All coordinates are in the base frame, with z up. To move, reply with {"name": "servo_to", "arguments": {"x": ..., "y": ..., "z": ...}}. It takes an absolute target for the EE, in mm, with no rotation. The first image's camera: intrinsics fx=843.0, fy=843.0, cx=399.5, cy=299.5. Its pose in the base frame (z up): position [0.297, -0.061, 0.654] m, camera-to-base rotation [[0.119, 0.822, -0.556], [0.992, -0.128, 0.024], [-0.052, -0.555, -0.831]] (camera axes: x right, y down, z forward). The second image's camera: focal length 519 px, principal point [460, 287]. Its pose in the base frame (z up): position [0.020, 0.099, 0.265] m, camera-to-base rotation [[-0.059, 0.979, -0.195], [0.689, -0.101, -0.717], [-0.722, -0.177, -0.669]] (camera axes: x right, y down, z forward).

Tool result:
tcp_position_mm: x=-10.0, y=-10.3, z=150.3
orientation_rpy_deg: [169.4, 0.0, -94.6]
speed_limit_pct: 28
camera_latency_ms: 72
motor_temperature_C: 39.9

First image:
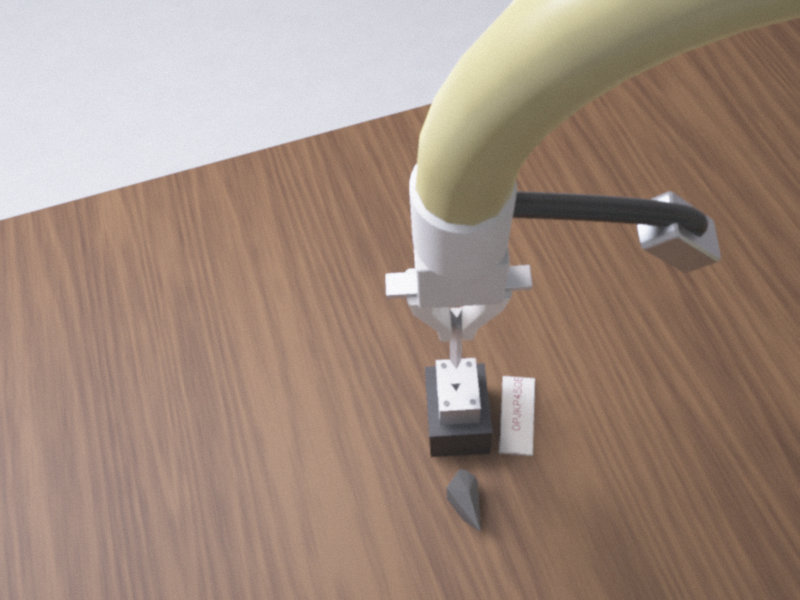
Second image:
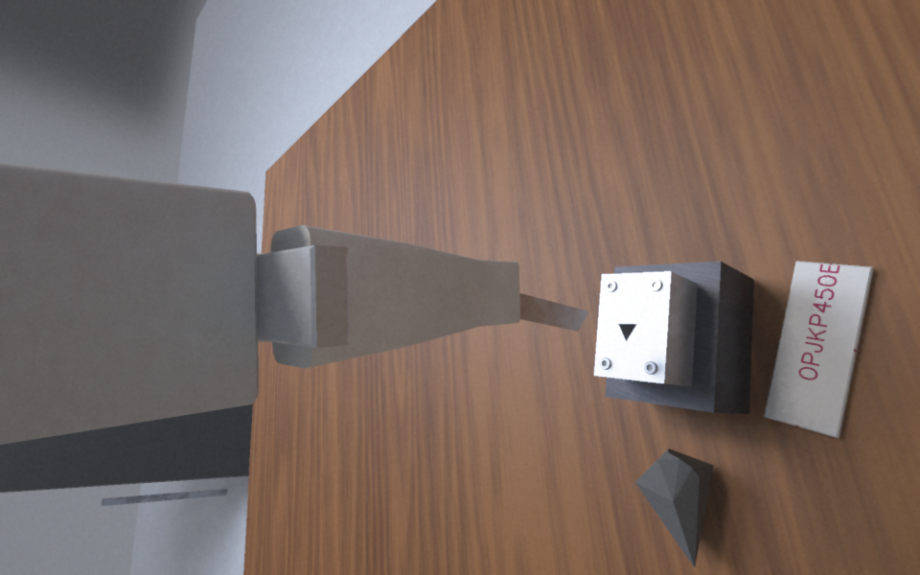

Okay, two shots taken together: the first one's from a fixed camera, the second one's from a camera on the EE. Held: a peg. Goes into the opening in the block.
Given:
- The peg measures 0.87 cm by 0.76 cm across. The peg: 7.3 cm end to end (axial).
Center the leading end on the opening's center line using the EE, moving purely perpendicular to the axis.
{"name": "servo_to", "arguments": {"x": -10.0, "y": -10.3, "z": 150.3}}
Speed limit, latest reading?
28%
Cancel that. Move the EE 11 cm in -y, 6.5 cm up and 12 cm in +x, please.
{"name": "servo_to", "arguments": {"x": 110.0, "y": -120.3, "z": 215.3}}
